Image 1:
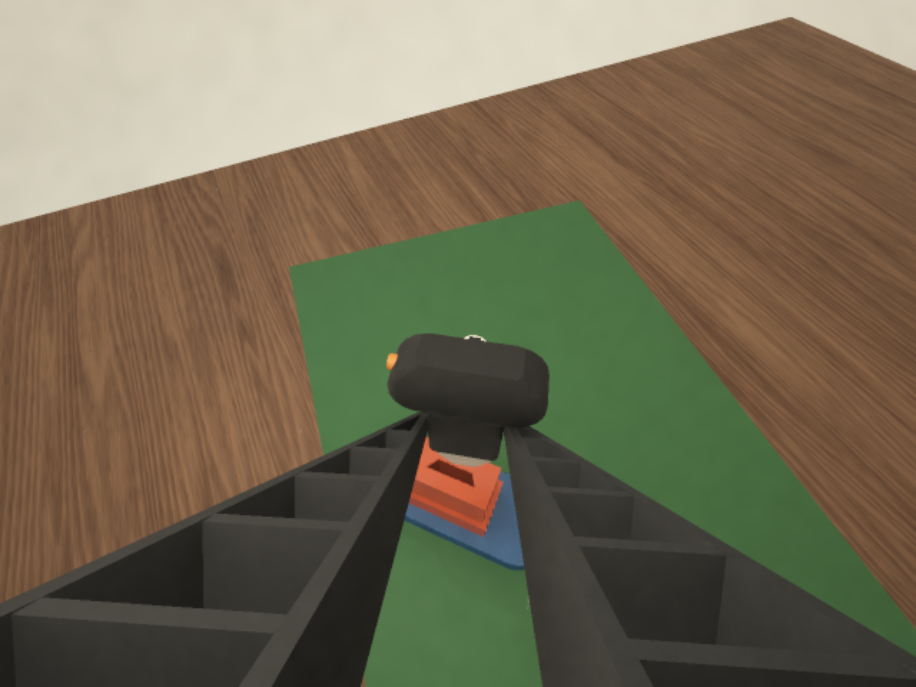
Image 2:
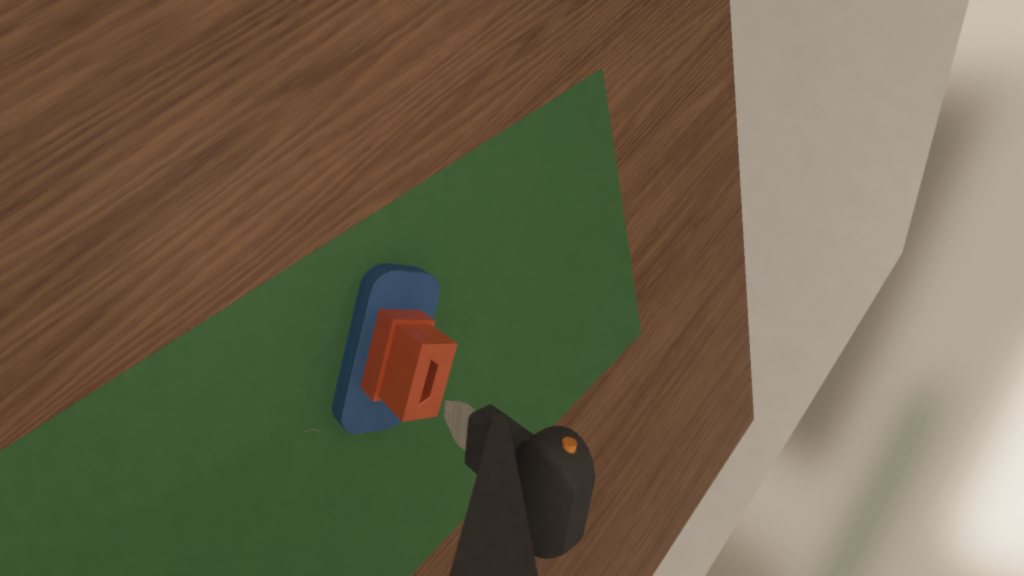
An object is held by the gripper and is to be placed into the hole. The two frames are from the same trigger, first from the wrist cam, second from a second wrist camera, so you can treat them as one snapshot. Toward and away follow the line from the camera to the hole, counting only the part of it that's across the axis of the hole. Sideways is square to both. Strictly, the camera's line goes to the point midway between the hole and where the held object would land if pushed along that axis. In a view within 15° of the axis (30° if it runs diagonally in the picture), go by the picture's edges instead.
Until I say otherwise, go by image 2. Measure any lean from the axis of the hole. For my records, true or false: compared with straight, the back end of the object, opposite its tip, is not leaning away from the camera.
False
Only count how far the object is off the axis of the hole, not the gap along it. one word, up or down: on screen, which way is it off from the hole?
down
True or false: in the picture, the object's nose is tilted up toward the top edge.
False
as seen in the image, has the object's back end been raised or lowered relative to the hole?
it's been raised.
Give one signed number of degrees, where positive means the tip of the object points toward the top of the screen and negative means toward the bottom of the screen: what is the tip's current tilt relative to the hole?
-2
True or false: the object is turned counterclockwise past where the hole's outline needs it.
True
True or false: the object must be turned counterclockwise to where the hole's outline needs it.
False
